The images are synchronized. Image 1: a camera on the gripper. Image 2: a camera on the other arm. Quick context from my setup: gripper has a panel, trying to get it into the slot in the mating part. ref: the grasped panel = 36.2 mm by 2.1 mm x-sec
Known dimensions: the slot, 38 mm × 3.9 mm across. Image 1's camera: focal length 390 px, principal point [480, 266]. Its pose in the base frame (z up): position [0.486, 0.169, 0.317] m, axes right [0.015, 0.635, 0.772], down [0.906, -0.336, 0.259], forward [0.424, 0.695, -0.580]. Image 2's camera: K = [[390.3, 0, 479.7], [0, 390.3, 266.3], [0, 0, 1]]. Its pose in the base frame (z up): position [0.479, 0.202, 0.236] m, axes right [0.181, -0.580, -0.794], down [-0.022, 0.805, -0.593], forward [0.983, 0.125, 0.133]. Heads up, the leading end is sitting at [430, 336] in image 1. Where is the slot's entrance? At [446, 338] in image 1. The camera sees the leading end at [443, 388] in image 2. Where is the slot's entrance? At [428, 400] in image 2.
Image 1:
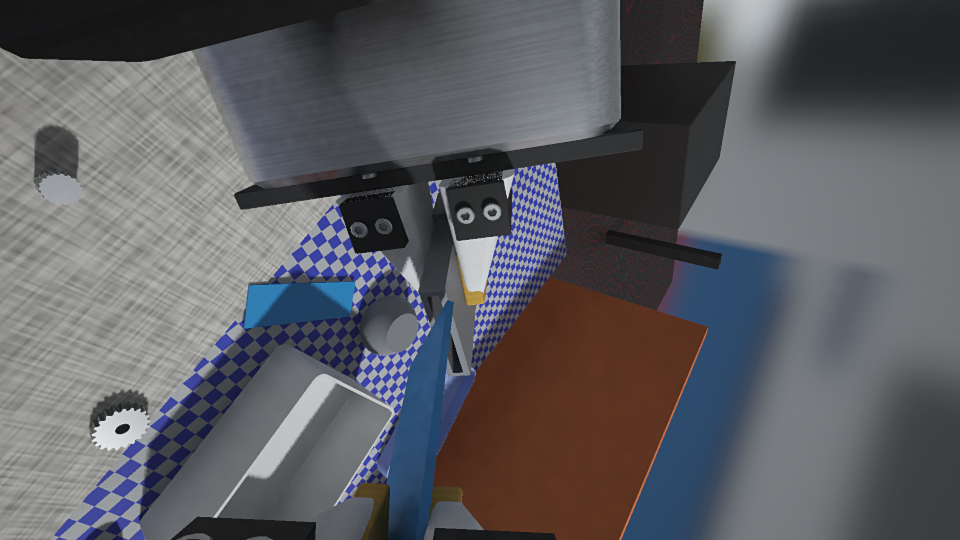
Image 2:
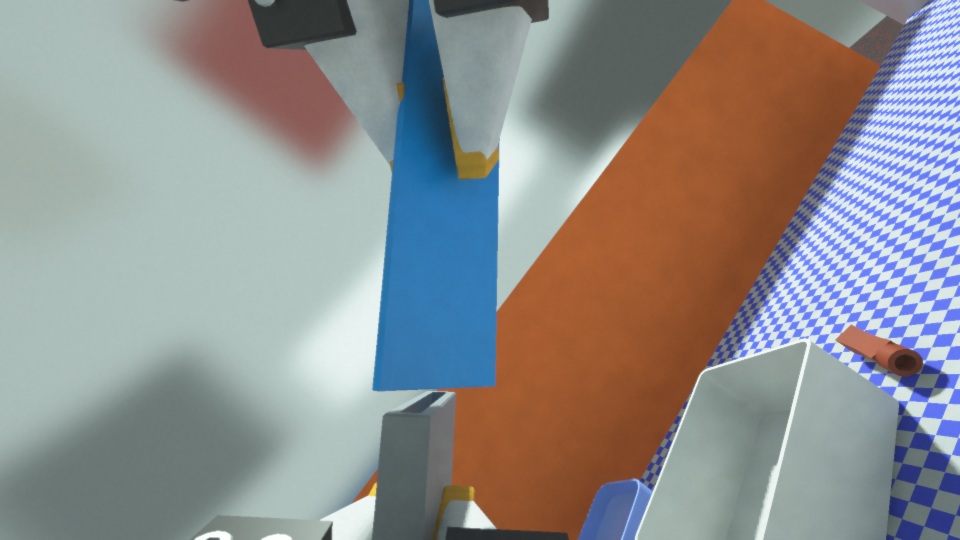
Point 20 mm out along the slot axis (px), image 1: [438, 391]
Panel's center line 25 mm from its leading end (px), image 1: [418, 409]
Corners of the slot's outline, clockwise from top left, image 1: [426, 296], [439, 295], [463, 372], [452, 373]
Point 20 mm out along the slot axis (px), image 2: [433, 310]
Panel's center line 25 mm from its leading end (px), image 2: [449, 273]
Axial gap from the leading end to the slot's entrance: 3.1 mm
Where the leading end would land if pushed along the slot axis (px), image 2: [442, 403]
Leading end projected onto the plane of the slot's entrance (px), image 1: [431, 329]
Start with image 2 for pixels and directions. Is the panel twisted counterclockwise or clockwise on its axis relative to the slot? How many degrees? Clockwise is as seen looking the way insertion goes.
33.6° clockwise
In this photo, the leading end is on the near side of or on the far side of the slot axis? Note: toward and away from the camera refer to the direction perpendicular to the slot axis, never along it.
Near side
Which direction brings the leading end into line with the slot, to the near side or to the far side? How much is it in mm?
5.4 mm to the far side
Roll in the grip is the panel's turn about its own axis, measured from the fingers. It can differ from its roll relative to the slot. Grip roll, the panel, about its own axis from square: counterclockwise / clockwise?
Clockwise
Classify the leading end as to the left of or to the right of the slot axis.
Right
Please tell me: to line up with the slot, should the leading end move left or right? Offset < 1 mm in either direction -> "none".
Left
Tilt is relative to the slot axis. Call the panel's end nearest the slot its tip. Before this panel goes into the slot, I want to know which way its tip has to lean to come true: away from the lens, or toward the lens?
Away from the lens
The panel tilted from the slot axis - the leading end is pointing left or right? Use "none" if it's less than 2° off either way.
none
